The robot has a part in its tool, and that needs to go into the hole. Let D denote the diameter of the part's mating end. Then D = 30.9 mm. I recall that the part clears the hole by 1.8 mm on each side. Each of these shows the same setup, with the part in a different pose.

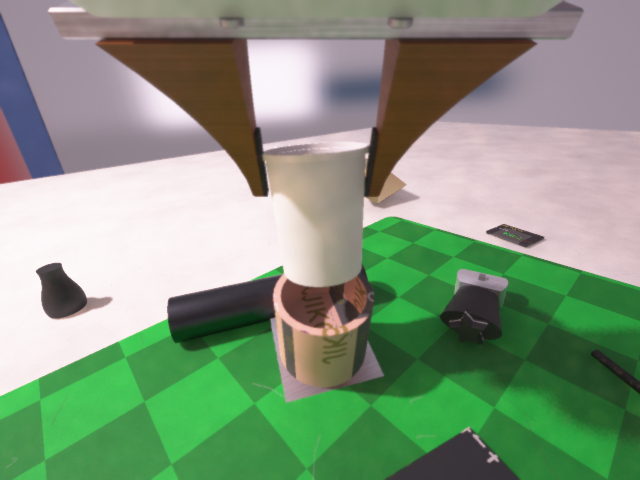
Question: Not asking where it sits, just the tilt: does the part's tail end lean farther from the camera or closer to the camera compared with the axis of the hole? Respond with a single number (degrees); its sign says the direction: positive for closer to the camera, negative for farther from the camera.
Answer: -15

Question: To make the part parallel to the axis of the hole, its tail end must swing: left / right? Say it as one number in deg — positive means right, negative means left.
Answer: 4

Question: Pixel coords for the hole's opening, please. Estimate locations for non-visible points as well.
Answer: [323, 292]

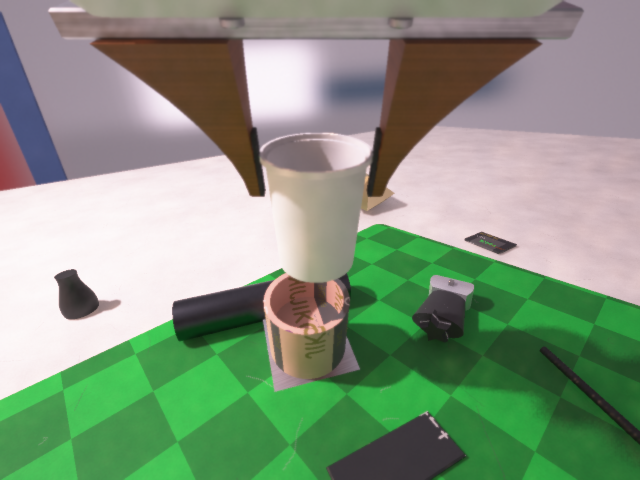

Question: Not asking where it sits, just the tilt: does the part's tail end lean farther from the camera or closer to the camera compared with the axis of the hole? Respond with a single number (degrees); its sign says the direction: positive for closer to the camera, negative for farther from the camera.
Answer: -2

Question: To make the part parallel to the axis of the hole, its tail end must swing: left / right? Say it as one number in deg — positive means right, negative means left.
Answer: 0

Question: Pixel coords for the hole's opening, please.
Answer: [306, 297]
